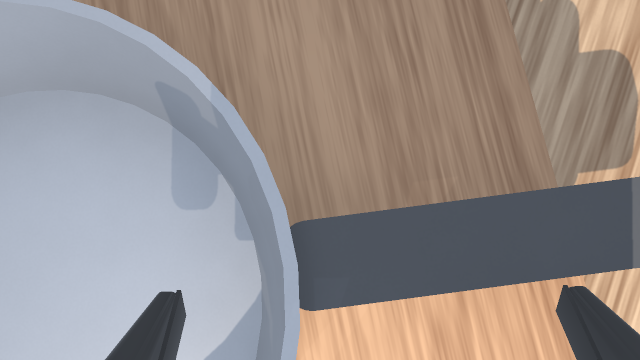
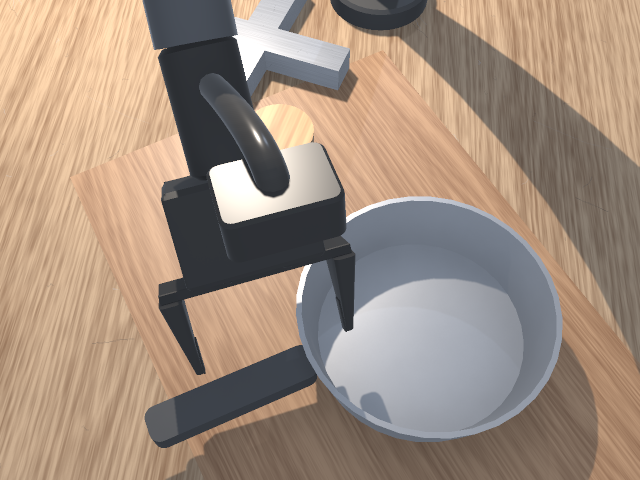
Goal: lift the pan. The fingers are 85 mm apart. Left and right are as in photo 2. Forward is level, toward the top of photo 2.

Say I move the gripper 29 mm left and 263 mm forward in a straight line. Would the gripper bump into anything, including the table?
No
